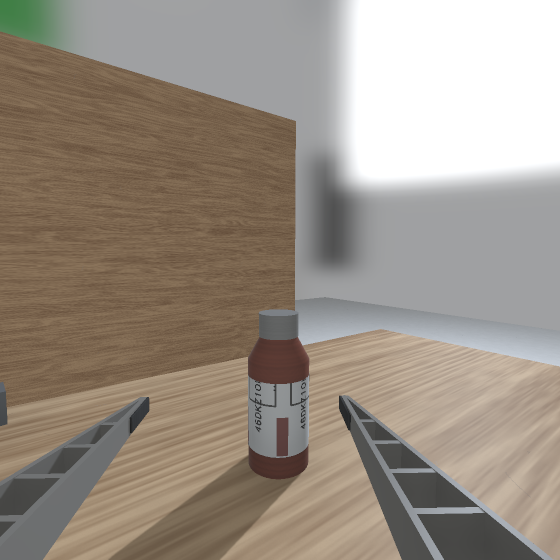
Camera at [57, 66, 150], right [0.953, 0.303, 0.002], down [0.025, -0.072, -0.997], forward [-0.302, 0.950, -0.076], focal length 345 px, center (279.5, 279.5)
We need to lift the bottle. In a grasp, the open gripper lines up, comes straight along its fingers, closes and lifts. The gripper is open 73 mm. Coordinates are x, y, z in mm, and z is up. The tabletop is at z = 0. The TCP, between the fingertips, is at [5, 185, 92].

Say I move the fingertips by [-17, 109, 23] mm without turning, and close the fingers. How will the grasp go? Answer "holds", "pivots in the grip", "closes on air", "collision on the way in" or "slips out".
closes on air

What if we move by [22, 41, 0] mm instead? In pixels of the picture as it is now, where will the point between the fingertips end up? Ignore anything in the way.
[321, 373]

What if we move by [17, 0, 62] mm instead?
[286, 242]
